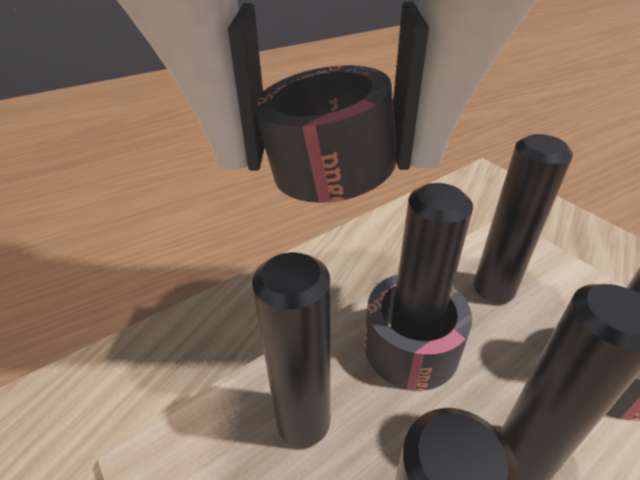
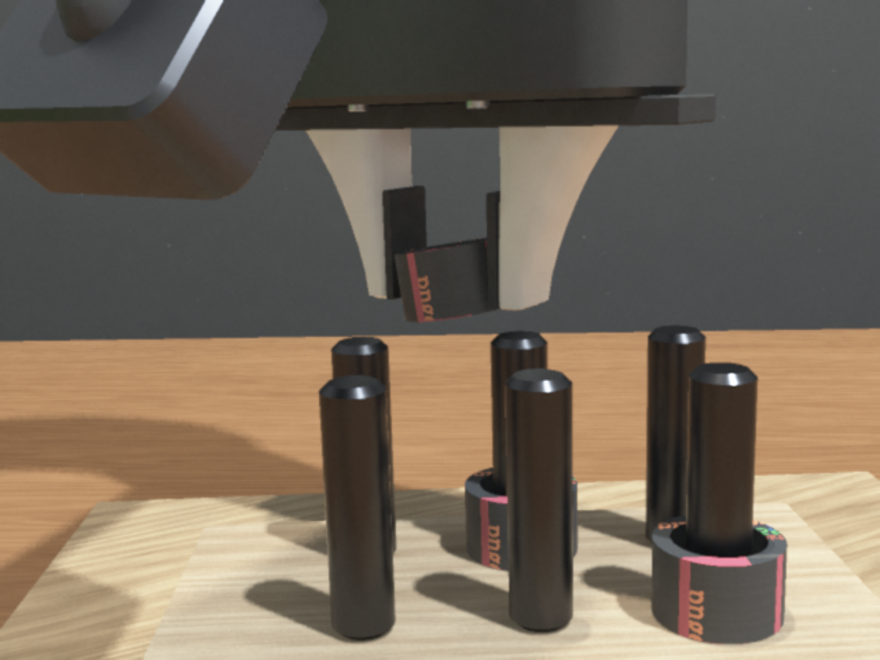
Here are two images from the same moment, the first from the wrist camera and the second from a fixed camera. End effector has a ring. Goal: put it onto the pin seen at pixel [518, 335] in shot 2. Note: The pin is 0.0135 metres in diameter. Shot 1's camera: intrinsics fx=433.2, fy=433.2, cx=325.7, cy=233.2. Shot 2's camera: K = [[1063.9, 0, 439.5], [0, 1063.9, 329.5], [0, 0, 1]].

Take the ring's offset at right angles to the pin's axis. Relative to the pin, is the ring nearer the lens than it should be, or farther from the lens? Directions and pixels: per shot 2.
Farther
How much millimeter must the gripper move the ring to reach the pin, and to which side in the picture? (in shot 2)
14.4 mm to the right
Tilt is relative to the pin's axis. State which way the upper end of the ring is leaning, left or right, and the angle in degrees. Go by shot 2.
Left, 7.9 degrees
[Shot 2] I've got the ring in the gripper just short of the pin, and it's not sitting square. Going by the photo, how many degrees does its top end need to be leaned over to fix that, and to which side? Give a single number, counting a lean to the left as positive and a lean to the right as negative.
-7.9°
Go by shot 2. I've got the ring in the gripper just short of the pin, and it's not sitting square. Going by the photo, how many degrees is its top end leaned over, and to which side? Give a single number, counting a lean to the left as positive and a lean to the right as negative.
7.9°
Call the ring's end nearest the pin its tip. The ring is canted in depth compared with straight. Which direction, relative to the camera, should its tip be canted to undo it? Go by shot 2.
Away from the camera
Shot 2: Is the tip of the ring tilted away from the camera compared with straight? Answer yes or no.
no
